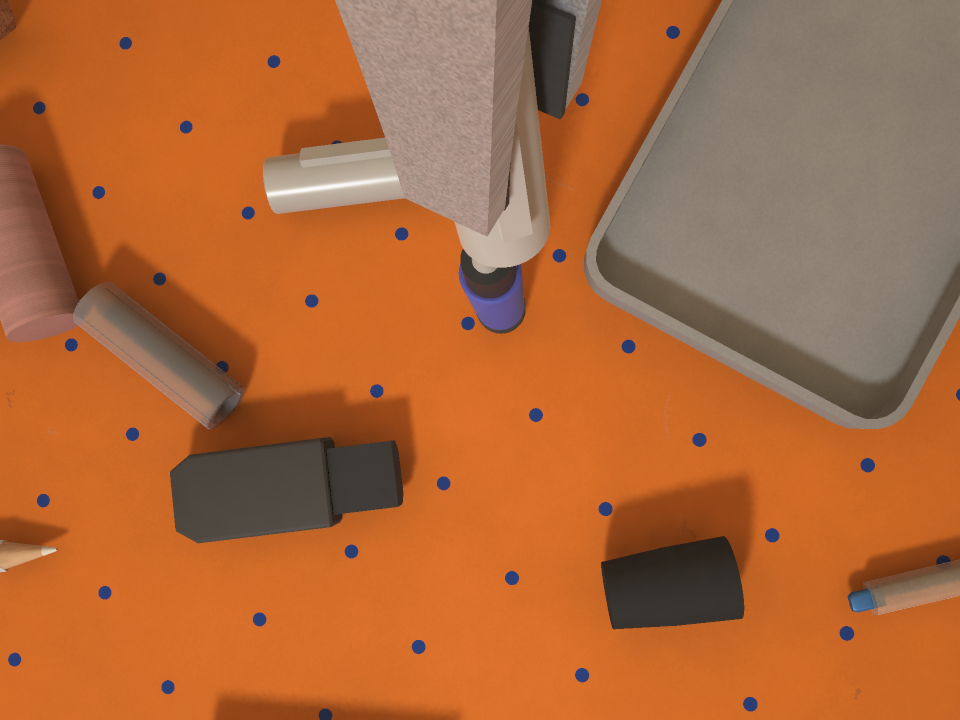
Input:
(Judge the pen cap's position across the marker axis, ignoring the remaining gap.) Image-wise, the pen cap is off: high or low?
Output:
High

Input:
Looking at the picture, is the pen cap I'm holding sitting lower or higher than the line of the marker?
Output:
higher

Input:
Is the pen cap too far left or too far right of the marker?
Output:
right

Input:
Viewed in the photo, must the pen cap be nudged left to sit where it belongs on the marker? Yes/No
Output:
Yes

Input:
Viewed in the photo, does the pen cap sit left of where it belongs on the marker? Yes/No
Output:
No

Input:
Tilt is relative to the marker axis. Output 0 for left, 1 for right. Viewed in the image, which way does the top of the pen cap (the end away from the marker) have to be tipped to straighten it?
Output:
1

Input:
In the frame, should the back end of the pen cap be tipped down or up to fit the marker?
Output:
down
